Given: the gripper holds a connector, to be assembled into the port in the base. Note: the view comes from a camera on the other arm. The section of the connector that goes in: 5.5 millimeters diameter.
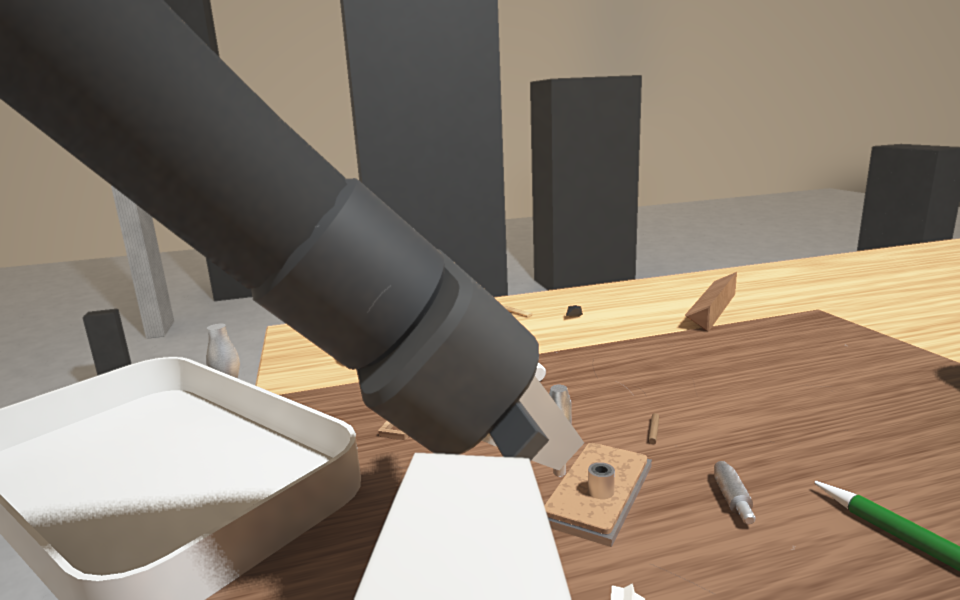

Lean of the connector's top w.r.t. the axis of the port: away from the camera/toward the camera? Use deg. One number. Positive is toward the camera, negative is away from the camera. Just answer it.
1
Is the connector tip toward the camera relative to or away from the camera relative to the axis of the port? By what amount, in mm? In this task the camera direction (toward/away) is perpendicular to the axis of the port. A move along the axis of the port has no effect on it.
Toward, 21.9 mm
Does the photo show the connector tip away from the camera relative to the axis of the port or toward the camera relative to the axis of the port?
Toward
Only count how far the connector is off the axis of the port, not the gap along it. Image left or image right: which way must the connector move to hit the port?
Image right
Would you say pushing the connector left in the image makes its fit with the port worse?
Yes
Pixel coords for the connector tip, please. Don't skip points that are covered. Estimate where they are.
(559, 474)
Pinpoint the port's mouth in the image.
(601, 469)
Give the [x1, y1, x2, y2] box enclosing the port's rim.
[595, 466, 607, 473]
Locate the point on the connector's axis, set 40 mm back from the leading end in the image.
(558, 392)
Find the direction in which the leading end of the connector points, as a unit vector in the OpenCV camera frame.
[0.05, 0.95, 0.32]
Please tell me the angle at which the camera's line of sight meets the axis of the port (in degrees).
57°
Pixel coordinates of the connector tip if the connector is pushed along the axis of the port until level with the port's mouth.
(559, 495)
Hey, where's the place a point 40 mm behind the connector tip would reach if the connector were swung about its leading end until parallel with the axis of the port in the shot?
(558, 391)
